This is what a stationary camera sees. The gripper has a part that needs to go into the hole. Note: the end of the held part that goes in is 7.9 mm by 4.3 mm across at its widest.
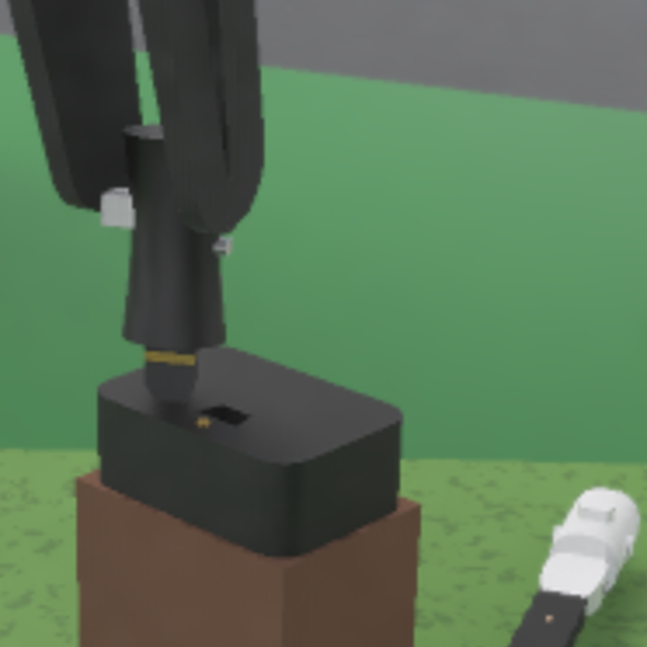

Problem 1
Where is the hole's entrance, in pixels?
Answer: (226, 414)

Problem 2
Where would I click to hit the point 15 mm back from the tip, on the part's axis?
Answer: (174, 302)

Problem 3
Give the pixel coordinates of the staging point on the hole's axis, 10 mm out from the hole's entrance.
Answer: (227, 352)

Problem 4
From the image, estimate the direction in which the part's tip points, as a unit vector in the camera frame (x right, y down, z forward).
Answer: [-0.03, 0.94, 0.34]

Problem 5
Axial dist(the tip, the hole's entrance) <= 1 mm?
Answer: Yes

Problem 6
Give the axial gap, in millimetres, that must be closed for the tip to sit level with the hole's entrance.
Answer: 0 mm

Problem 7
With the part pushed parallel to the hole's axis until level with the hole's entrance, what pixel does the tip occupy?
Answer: (172, 400)

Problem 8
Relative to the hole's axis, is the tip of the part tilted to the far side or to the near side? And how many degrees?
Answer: 5 deg to the near side

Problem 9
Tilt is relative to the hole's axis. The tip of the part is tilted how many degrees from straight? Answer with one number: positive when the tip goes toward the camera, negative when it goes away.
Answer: +5°

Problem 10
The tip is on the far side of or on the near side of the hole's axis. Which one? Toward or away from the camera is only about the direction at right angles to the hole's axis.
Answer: Far side

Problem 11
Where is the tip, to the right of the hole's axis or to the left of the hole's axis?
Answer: Left

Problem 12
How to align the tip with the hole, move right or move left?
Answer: Right

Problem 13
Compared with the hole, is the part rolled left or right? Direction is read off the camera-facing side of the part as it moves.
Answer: Right

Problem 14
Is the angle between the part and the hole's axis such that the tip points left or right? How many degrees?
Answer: 1 deg left
